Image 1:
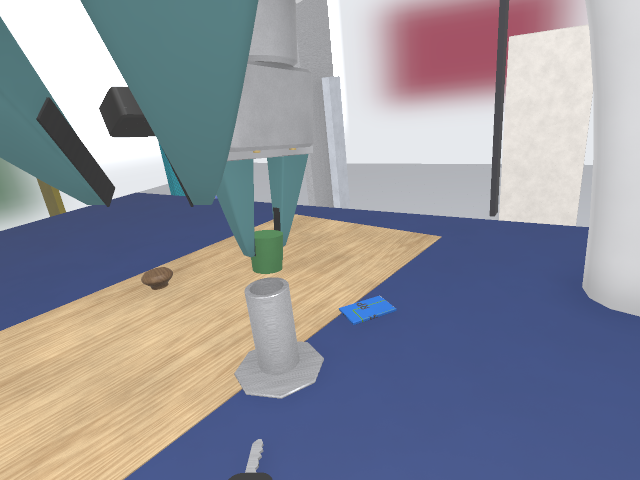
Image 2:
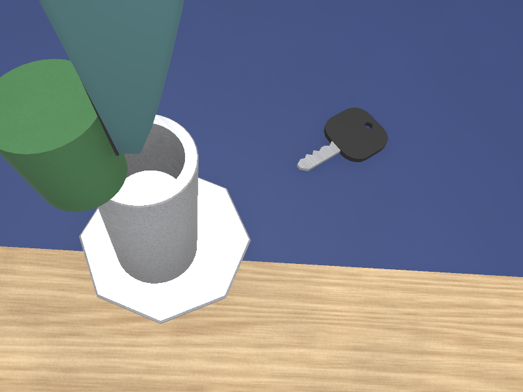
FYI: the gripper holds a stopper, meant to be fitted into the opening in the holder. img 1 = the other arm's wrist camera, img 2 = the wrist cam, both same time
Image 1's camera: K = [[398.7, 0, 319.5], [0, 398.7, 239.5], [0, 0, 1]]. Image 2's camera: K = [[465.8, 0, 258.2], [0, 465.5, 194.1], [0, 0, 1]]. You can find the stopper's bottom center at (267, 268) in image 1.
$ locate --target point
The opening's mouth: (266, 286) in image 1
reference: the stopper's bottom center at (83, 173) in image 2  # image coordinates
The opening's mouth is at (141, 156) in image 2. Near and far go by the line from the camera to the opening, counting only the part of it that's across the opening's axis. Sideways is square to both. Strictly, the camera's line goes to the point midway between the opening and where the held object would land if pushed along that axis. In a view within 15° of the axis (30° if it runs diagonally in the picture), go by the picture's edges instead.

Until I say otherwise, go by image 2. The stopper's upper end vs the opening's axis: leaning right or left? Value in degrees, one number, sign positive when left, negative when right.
6.2
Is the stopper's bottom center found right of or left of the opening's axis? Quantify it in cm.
1.58 cm left
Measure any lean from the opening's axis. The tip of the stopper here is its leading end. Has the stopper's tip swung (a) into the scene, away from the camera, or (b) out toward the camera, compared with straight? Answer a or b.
b
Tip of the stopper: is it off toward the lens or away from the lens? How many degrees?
Toward the lens, 3.1°
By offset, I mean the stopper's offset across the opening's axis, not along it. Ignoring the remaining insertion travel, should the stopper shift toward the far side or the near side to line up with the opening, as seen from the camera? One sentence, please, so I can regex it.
It should shift toward the far side.
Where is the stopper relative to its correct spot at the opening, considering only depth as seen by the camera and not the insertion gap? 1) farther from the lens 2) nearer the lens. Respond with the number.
2
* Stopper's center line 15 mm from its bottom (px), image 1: (266, 249)
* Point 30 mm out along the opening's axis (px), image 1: (260, 248)
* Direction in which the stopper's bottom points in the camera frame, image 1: [0.02, 0.96, 0.27]
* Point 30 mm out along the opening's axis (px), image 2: (128, 84)
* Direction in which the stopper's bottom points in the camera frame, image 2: [0.00, 0.50, 0.87]
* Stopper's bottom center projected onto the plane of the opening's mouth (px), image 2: (88, 186)
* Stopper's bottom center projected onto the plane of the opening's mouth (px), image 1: (269, 276)
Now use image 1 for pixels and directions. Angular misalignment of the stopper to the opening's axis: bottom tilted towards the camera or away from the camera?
Towards
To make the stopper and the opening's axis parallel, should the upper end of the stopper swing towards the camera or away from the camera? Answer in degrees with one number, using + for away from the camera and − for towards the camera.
-3.9
